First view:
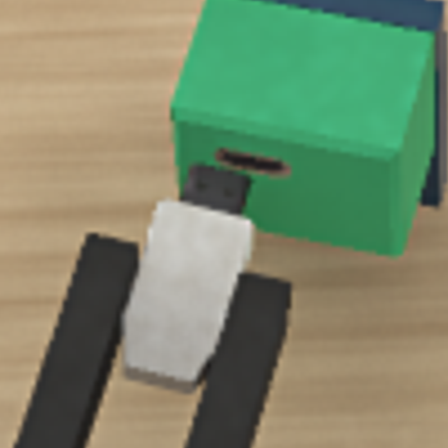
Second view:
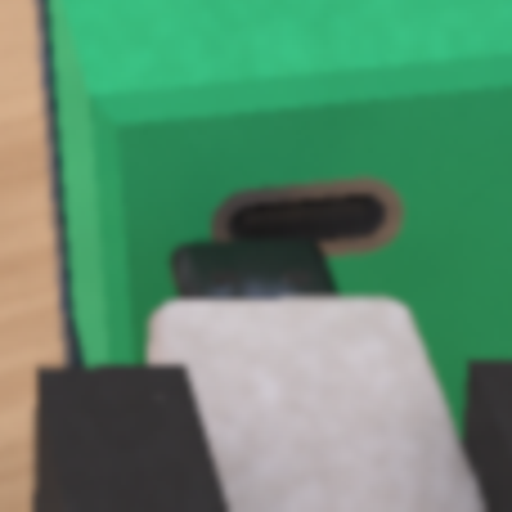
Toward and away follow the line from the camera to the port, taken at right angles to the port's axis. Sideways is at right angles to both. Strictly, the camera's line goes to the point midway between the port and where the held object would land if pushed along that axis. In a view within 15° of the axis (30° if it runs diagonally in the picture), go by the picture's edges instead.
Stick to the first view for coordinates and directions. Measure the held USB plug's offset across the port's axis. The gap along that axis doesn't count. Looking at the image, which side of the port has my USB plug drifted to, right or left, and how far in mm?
Left, 3.4 mm

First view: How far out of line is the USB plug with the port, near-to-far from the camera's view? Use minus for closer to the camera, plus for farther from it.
+1.3 mm

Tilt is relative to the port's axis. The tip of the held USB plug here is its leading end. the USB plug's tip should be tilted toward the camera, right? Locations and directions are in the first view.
no

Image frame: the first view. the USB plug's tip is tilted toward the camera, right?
yes

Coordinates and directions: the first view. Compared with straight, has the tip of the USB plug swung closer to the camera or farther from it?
closer

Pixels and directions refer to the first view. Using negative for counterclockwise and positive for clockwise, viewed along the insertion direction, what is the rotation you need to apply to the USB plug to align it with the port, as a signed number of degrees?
-6°

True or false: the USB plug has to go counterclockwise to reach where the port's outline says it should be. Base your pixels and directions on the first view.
True.
